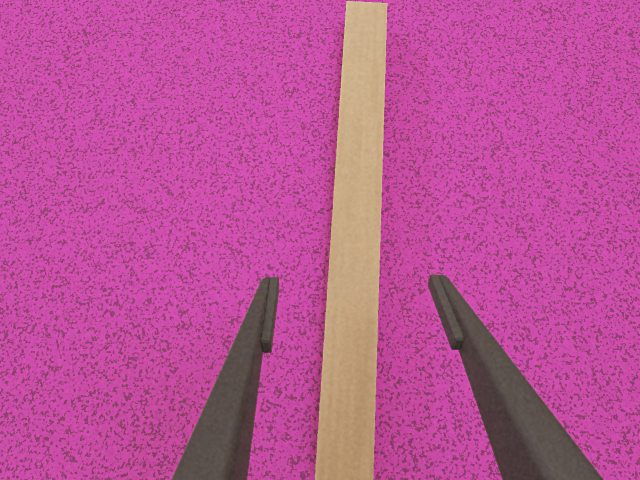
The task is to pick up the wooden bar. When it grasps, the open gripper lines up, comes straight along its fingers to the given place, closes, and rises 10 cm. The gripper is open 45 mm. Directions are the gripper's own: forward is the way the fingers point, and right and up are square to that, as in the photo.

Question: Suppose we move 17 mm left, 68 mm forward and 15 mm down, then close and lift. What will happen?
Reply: A finger hits the wooden bar on the way in.
